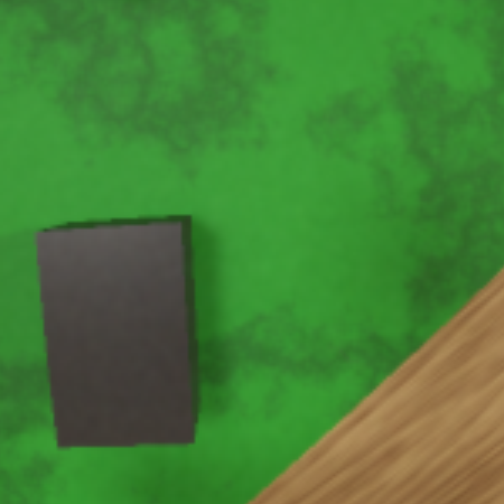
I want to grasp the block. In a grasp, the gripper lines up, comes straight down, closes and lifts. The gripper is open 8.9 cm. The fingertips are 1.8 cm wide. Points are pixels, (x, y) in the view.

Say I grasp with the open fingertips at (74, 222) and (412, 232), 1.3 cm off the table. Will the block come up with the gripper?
No
